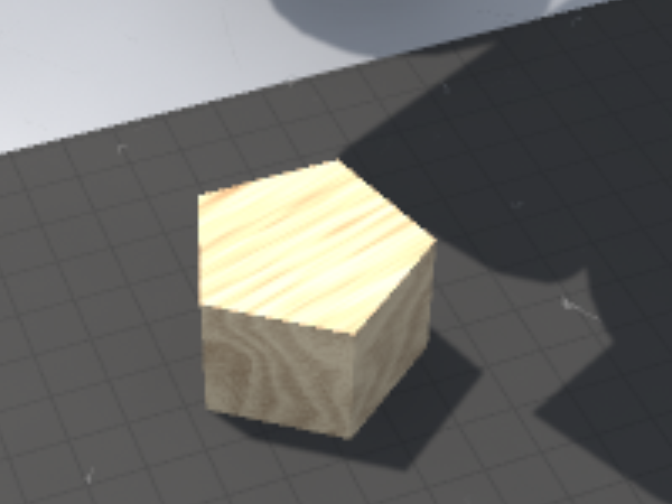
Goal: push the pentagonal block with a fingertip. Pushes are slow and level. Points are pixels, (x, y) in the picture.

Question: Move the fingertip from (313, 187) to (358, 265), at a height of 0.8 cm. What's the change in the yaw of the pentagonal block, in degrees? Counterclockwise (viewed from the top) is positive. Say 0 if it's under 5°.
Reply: -23
